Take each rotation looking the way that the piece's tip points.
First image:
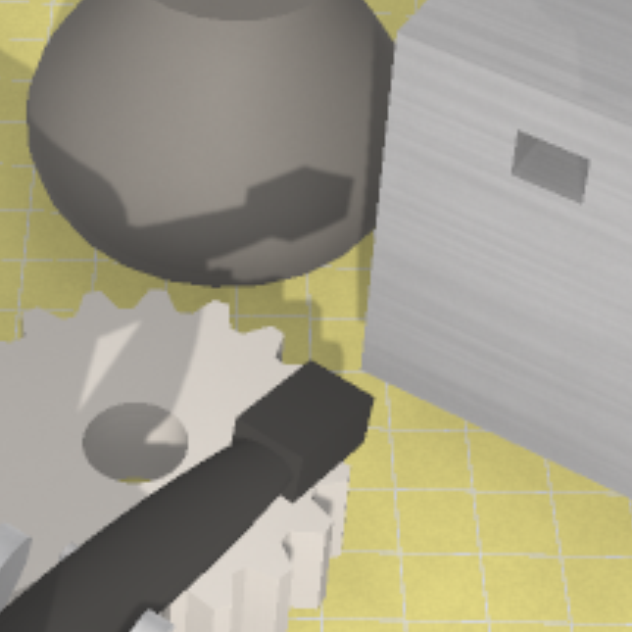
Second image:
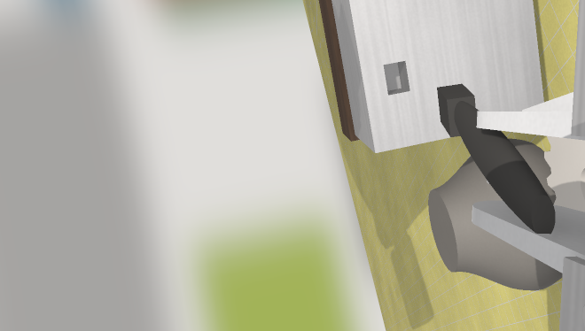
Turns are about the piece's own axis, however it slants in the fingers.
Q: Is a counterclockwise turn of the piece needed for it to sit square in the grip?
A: no
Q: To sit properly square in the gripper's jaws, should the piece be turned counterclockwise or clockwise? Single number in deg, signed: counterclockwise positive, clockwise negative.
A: -11
